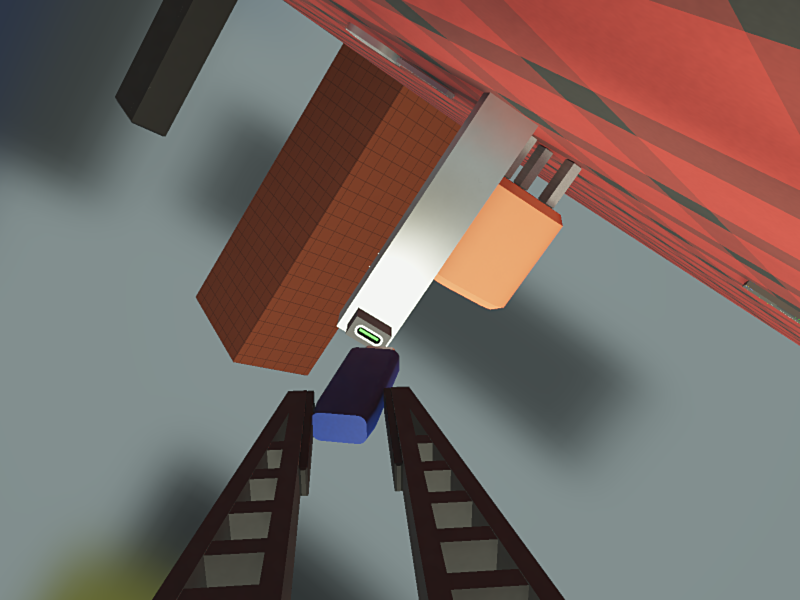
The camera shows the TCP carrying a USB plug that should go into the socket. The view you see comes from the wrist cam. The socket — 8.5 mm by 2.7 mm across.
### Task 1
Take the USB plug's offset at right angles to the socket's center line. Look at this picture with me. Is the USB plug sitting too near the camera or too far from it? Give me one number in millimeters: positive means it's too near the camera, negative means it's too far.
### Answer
+7.0 mm
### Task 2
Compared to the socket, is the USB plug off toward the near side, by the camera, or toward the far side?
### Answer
Toward the near side, 7.0 mm.
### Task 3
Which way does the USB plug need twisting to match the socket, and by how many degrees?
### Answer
Clockwise, 33°
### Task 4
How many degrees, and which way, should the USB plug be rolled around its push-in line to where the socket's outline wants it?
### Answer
33° clockwise.
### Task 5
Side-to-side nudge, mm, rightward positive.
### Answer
-3.4 mm
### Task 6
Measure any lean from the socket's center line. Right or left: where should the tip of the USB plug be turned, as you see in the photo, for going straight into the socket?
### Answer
left
